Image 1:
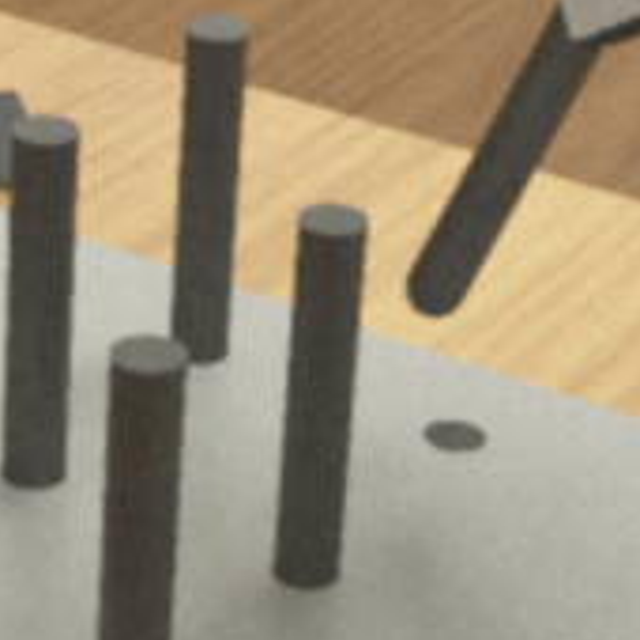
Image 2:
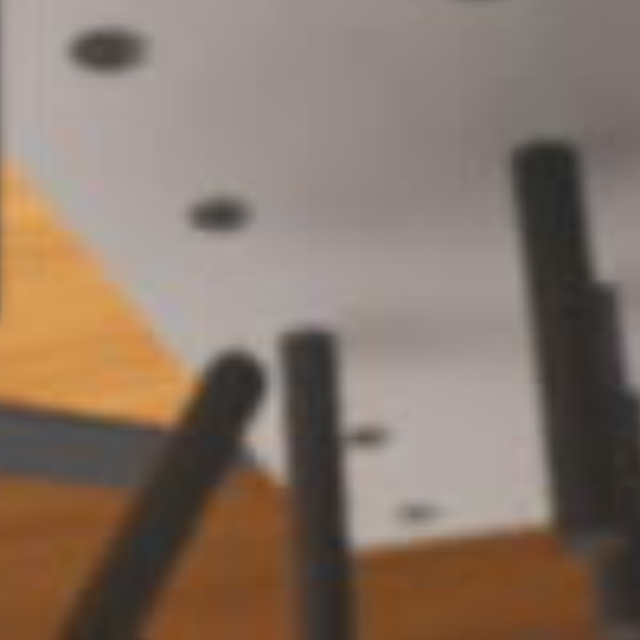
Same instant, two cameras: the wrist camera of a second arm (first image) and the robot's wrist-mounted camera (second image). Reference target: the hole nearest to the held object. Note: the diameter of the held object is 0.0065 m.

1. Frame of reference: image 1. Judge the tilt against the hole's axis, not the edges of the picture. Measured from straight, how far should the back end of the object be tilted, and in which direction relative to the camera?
17°, toward the camera

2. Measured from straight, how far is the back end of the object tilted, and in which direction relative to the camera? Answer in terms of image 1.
17°, away from the camera

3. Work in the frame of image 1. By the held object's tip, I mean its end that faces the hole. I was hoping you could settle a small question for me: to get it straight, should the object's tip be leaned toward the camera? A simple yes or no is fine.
No

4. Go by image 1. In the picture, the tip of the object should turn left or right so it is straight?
right

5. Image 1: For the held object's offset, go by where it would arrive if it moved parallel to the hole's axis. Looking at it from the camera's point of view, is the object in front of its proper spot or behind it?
behind

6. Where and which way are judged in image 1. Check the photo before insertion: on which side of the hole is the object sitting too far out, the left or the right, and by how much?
The left, 5 mm

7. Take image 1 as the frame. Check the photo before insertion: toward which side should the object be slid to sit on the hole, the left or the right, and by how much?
The right, 5 mm

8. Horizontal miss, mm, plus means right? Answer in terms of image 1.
-5 mm
